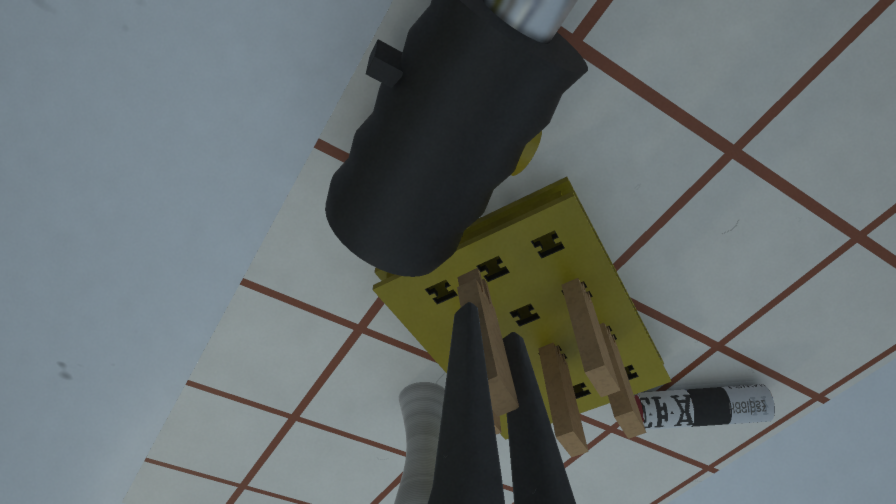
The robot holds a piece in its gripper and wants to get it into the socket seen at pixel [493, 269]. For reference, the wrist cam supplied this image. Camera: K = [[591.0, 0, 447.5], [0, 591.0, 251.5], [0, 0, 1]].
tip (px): [472, 279]
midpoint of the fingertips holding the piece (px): [489, 323]
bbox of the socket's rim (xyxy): [478, 257, 507, 280]
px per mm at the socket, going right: 3.3
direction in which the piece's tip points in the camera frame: [-0.10, -0.56, 0.82]
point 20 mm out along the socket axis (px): [499, 314]
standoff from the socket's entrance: 0.0110 m
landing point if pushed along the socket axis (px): [470, 255]
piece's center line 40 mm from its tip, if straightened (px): [482, 391]
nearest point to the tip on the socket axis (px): [496, 293]
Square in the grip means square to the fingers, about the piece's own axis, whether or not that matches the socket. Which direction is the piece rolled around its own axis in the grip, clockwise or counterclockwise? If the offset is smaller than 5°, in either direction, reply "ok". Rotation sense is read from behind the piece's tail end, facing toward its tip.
clockwise
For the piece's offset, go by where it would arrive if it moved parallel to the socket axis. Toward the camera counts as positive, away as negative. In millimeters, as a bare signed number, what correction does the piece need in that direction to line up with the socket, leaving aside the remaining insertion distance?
-6.2
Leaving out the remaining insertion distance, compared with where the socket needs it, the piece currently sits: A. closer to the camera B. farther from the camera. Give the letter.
A
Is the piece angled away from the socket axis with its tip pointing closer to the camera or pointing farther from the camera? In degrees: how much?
farther, 3°
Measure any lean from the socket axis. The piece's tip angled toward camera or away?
away
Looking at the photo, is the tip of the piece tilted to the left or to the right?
To the left.
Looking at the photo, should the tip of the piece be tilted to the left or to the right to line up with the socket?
To the right.
